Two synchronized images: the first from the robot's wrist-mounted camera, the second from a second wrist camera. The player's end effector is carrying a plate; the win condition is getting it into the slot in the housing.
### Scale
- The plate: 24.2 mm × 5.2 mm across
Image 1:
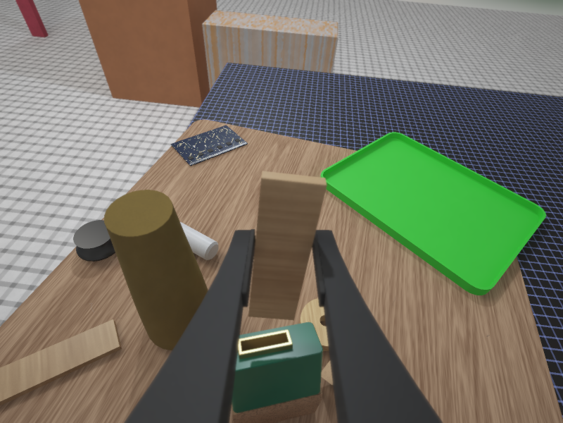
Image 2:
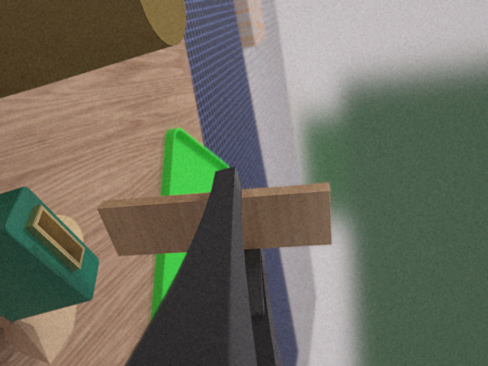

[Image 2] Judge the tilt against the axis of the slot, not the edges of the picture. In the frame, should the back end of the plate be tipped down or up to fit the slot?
up

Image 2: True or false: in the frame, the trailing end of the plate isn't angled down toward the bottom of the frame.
False

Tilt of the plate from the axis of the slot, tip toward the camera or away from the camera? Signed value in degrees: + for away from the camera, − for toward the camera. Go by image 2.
+4

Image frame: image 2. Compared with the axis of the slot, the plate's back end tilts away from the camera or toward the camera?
Toward

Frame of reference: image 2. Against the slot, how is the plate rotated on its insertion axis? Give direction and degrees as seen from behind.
Clockwise 13°

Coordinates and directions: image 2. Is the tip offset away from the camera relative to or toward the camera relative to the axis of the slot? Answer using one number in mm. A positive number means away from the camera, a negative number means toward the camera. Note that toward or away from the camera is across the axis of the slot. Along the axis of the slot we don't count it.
+4.8

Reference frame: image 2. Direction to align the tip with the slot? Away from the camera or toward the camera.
Toward
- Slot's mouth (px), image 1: [264, 341]
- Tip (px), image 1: [271, 314]
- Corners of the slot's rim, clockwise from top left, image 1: [240, 340], [286, 331], [289, 342], [241, 351]
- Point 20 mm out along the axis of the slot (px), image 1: [262, 315]
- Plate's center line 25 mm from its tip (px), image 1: [276, 284]
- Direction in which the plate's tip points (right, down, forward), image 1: [-0.12, 0.78, 0.61]
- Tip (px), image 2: [110, 229]
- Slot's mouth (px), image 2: [62, 237]
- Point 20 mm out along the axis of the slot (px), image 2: [109, 224]
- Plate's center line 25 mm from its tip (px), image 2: [170, 225]
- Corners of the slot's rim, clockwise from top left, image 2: [43, 209], [82, 249], [79, 263], [37, 224]
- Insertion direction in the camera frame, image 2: [-0.96, 0.28, 0.10]
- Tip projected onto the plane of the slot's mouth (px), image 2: [70, 240]
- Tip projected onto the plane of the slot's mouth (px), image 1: [272, 337]
